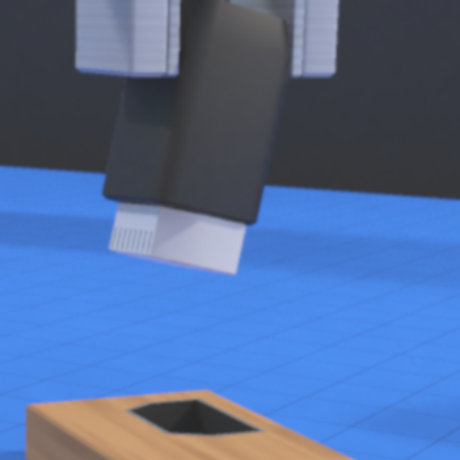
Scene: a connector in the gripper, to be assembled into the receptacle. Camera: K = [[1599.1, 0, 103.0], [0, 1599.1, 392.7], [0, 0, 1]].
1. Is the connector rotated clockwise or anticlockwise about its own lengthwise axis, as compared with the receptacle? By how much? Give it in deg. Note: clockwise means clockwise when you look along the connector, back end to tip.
0°

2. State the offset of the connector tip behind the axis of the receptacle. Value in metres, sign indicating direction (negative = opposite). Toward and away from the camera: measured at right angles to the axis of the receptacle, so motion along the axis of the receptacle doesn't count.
-0.0011

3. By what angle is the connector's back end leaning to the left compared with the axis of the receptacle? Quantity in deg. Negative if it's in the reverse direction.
-10

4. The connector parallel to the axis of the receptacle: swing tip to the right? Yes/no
Yes

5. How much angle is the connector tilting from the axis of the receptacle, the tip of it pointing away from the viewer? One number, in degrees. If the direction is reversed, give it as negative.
-10

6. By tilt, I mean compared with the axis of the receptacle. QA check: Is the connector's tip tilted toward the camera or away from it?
The tip is tilted 10° toward the camera.
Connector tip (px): [166, 262]
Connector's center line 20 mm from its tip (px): [192, 139]
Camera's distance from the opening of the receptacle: 26.6 cm
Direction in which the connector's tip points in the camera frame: [-0.21, 0.98, 0.06]
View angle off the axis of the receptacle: 76°
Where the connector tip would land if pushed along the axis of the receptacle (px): [162, 418]
